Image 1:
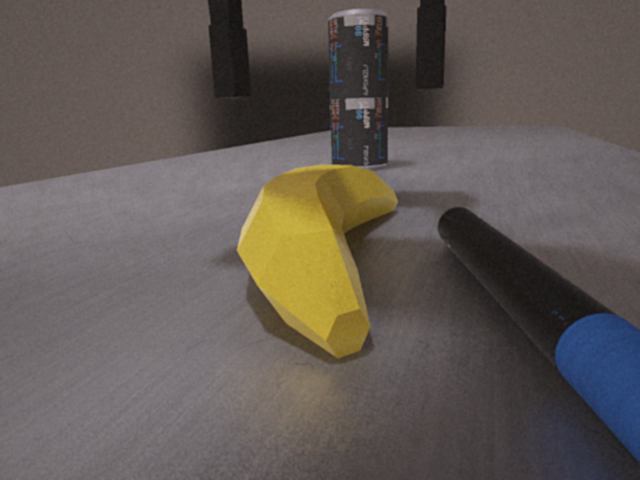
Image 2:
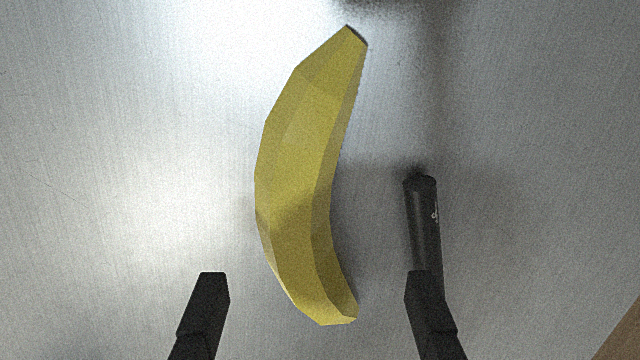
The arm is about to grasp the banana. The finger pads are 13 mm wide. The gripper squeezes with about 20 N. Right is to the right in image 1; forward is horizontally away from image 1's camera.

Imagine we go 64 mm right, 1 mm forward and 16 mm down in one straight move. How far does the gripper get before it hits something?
All the way
